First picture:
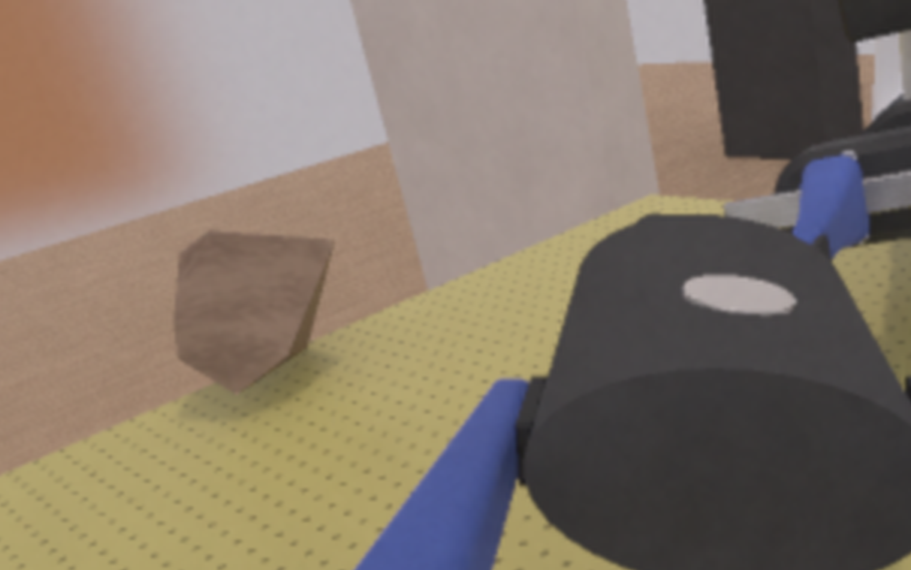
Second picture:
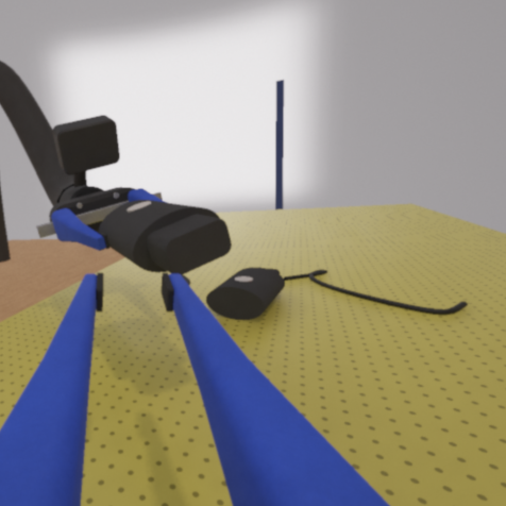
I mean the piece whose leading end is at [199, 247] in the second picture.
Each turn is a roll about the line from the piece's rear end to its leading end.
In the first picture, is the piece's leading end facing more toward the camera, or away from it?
Away
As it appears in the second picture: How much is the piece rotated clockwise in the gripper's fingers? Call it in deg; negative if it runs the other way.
-6
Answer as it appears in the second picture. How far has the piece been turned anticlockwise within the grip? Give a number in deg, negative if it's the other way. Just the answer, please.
6
